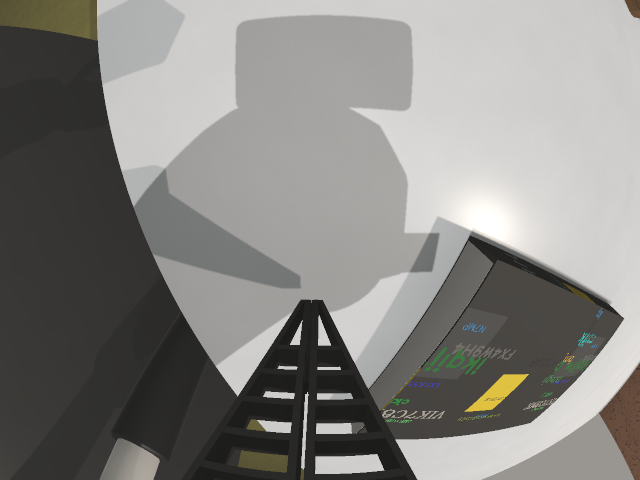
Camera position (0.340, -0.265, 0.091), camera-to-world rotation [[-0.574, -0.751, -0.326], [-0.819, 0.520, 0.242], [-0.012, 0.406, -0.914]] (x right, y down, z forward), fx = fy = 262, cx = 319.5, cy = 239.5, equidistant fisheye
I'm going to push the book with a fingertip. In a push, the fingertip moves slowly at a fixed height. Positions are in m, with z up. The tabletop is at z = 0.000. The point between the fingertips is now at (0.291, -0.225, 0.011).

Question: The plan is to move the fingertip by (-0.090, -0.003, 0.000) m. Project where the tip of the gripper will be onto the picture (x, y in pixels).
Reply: (407, 397)

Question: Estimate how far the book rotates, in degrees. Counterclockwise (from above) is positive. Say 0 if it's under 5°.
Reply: 10

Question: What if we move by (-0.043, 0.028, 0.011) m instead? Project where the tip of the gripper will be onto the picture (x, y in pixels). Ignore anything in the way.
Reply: (316, 399)
